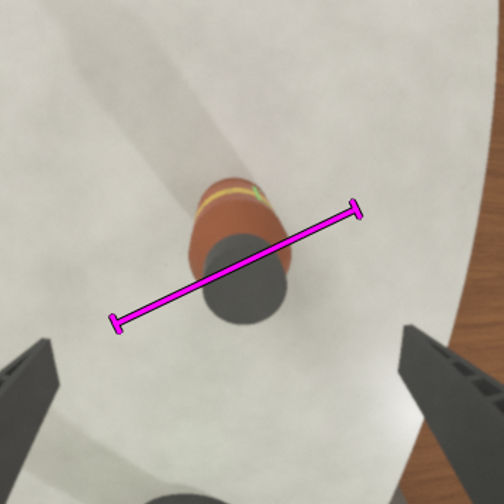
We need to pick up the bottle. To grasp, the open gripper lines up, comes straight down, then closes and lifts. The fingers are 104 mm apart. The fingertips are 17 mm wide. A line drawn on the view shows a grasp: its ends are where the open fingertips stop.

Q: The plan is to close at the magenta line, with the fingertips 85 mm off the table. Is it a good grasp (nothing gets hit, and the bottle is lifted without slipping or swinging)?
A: Yes
